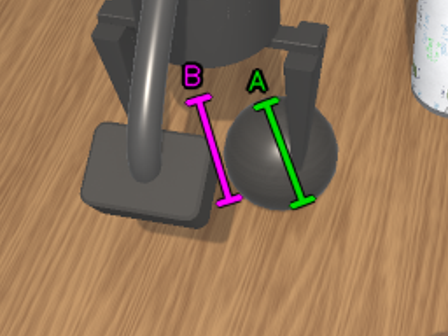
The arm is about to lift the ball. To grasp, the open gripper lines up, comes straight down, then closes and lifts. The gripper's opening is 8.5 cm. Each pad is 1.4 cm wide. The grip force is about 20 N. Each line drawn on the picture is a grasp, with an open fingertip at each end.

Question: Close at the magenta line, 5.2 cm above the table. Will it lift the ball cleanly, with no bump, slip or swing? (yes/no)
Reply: no
